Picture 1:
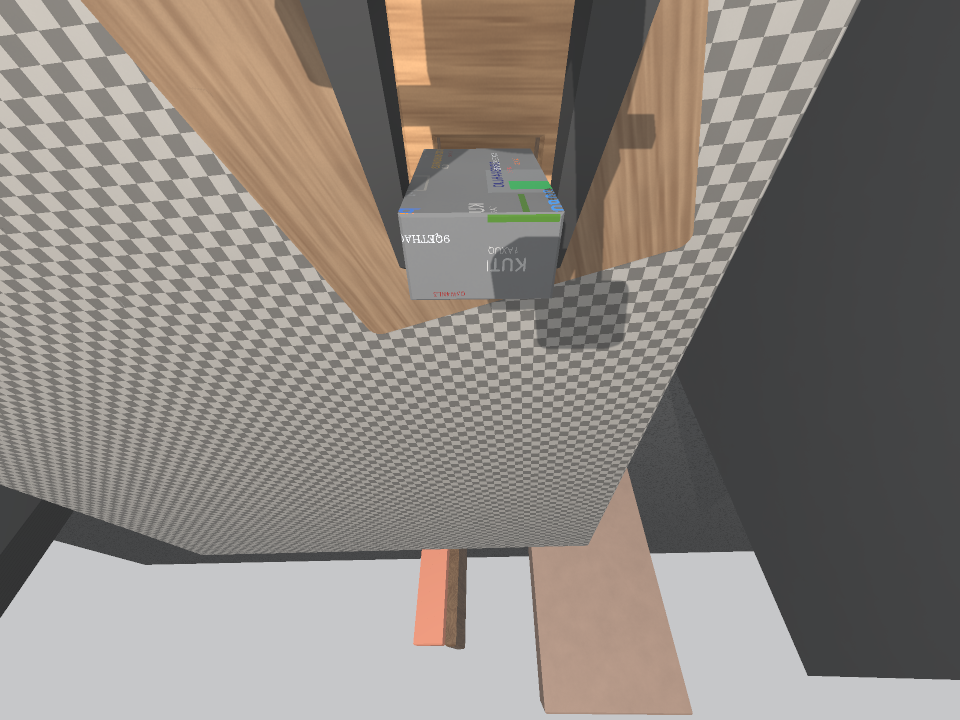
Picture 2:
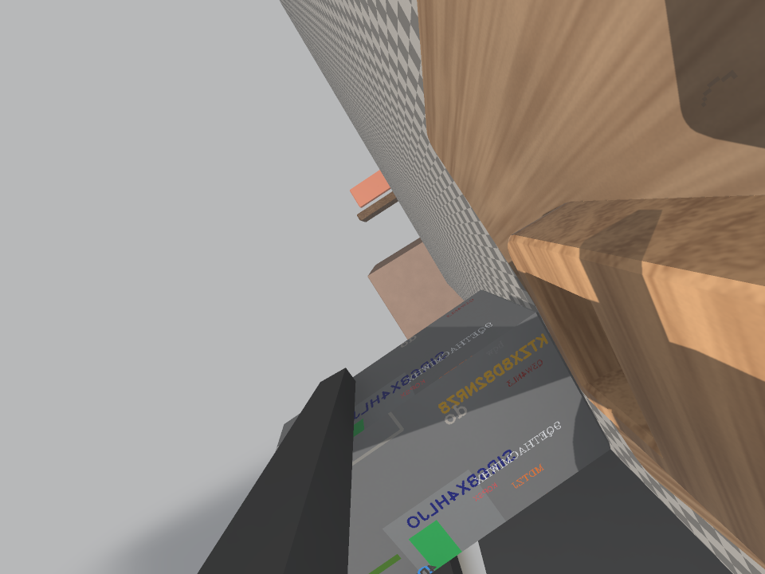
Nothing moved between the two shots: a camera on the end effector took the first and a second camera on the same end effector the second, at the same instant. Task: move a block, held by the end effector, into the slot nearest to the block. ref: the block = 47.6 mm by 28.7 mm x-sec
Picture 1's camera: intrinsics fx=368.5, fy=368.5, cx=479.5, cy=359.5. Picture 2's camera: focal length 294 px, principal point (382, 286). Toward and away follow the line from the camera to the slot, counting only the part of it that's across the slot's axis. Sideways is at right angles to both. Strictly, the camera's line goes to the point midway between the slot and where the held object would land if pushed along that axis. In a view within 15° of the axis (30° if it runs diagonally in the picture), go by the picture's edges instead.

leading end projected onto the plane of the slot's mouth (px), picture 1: (477, 171)
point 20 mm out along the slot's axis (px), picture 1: (488, 191)
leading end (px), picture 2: (541, 359)
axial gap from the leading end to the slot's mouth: 1.2 cm
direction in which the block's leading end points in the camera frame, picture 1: [-0.02, -0.66, 0.75]
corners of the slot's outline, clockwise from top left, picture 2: (527, 276), (587, 305), (654, 447), (582, 384)

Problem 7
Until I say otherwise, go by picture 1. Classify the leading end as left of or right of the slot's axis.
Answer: left
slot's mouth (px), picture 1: (487, 171)

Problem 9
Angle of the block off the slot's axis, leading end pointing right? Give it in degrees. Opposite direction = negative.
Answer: -1
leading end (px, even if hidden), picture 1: (477, 182)
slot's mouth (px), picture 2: (584, 353)
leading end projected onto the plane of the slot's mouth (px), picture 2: (578, 340)
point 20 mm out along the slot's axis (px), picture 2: (524, 384)
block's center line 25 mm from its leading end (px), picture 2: (474, 406)

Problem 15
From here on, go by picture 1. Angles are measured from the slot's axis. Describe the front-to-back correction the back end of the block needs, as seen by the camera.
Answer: Leaning away from the camera

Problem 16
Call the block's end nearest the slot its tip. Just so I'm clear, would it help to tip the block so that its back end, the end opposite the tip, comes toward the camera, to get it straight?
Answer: No
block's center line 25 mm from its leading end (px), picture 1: (478, 200)
